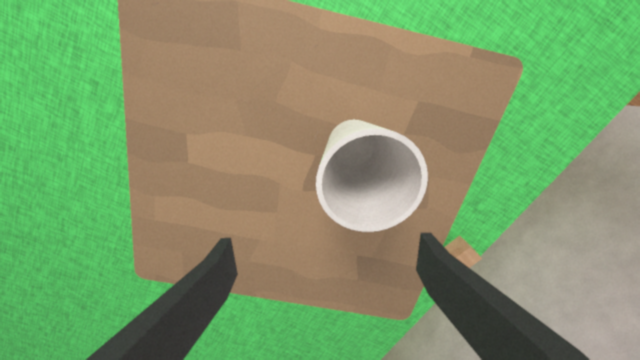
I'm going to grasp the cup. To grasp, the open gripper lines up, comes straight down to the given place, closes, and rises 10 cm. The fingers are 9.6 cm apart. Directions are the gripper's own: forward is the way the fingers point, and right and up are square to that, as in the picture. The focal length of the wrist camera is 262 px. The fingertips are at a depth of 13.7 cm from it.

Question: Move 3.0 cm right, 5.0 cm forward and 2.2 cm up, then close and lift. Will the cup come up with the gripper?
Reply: Yes.

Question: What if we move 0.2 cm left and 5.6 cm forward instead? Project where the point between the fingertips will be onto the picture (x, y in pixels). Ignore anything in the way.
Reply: (321, 205)

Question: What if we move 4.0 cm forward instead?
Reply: (324, 216)

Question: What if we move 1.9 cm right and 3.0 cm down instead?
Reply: (361, 297)

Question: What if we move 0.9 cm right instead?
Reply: (343, 253)

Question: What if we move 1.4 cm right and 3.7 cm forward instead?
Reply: (346, 217)

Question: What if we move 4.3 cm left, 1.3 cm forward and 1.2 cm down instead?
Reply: (253, 260)

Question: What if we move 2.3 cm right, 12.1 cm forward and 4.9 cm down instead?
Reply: (347, 217)

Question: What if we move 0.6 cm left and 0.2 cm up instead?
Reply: (314, 251)
